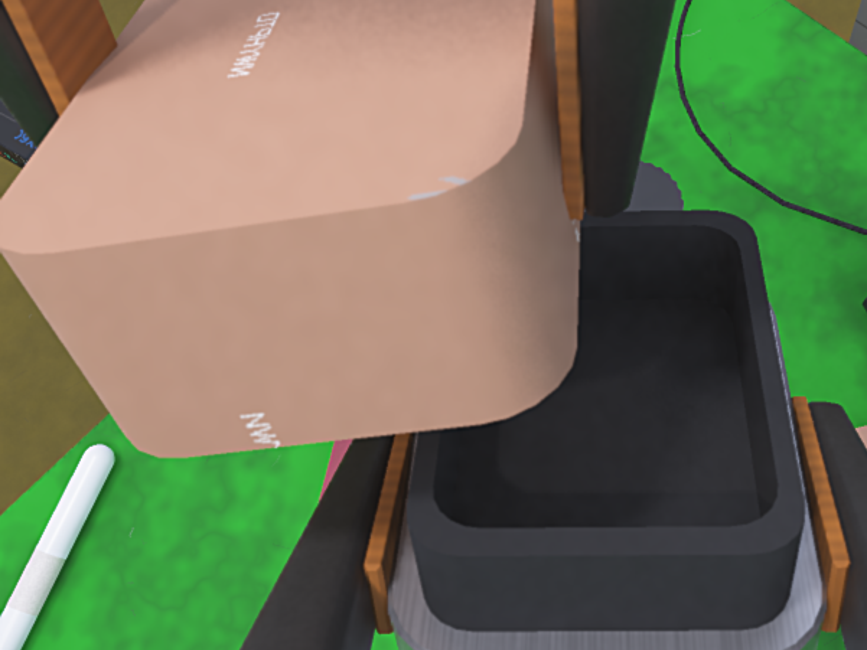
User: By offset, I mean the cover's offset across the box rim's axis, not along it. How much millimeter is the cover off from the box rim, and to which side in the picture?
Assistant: 23.1 mm to the left
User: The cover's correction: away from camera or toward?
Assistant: Toward the camera.
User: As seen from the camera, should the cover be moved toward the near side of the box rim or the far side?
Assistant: near
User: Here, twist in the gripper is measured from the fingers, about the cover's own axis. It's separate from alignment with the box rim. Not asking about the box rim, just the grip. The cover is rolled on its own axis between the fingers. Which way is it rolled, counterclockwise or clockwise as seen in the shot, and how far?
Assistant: Counterclockwise, 7°
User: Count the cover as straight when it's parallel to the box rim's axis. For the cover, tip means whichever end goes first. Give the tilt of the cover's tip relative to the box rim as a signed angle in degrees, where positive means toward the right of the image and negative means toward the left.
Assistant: +9°
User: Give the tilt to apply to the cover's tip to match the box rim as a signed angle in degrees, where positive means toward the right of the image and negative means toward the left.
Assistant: -9°
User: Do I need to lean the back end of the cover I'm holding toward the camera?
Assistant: Yes.
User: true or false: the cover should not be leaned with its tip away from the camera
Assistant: false
